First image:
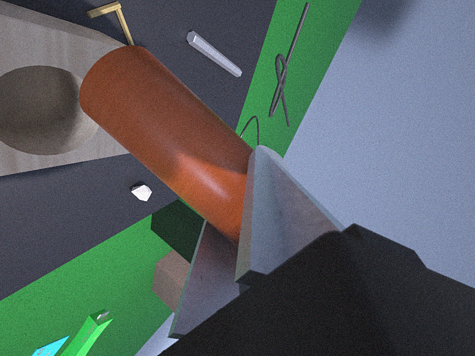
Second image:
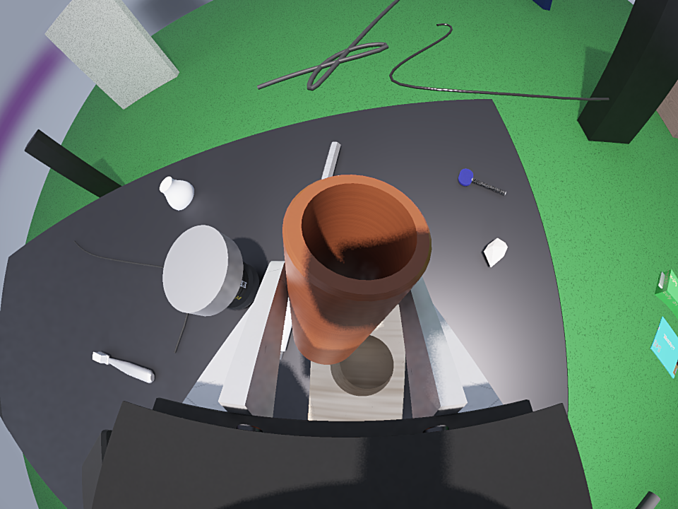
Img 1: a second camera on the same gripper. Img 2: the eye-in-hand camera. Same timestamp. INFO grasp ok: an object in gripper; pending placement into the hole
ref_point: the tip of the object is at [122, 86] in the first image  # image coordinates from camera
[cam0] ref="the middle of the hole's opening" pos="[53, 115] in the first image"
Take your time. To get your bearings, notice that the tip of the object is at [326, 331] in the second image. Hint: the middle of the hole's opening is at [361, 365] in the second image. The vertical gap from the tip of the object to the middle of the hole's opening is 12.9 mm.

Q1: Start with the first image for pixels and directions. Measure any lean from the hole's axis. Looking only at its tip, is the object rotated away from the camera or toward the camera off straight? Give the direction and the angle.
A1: Toward the camera, 22°

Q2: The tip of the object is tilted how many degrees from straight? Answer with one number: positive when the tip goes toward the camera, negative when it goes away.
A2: +22°

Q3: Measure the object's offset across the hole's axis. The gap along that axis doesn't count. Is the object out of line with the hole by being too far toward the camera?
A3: No

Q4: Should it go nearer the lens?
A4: Yes

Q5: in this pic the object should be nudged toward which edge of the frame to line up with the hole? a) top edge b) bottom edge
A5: b
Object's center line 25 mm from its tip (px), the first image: [167, 127]
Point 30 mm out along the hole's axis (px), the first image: [98, 150]
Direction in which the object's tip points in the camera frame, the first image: [-0.73, -0.68, -0.08]
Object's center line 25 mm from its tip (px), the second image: [330, 318]
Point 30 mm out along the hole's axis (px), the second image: [352, 371]
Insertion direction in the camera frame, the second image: [0.20, 0.29, 0.94]
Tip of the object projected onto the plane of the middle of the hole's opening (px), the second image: [332, 332]
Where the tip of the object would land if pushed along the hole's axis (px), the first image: [103, 74]
